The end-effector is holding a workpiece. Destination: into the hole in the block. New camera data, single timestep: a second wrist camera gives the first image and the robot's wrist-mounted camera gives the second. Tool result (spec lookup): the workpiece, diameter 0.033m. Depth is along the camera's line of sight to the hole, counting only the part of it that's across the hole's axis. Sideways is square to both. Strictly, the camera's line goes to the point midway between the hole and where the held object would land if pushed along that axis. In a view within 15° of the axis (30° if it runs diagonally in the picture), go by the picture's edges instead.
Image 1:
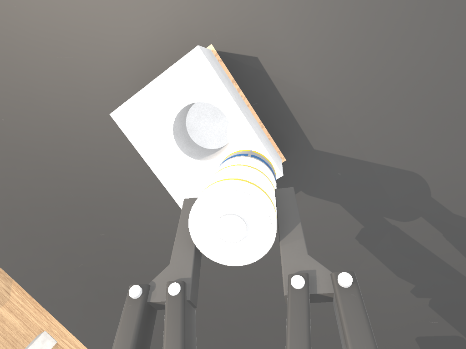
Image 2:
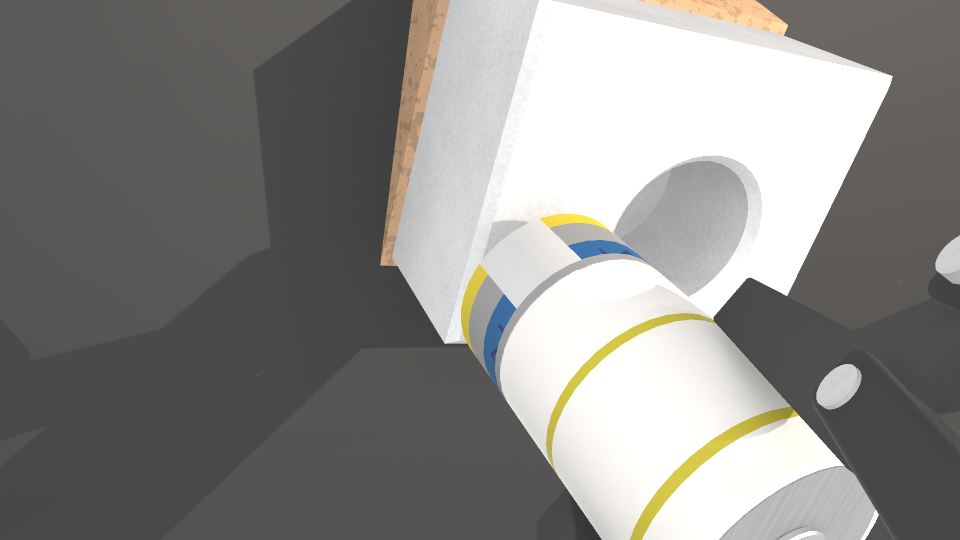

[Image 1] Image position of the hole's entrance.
(200, 132)
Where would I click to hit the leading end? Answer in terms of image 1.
(246, 178)
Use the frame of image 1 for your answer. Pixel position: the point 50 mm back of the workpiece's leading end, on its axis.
(235, 215)
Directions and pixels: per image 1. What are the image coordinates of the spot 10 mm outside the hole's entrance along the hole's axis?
(196, 136)
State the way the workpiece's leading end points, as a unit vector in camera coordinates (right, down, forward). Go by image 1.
[0.13, -0.29, 0.95]
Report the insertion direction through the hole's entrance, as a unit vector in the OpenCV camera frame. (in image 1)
[0.12, -0.32, 0.94]
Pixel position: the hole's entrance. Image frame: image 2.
(685, 241)
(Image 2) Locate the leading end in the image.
(543, 294)
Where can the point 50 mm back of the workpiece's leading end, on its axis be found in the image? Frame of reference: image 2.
(722, 493)
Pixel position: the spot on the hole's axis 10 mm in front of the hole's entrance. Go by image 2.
(715, 265)
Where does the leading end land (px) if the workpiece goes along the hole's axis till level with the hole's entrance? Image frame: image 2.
(526, 274)
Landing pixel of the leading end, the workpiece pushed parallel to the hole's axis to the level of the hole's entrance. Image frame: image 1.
(247, 174)
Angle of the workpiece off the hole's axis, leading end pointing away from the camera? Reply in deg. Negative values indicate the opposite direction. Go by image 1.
1
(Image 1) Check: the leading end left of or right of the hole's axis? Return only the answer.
Right
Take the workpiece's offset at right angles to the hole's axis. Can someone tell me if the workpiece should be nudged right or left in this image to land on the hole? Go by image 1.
It should be nudged left.
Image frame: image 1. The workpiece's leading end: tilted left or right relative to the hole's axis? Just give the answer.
Right
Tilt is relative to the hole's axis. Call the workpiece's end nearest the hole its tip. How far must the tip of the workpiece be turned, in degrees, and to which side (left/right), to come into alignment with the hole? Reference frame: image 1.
2 degrees, left
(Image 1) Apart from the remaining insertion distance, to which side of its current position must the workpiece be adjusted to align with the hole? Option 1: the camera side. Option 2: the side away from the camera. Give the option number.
1
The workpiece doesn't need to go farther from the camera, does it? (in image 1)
No, it doesn't.
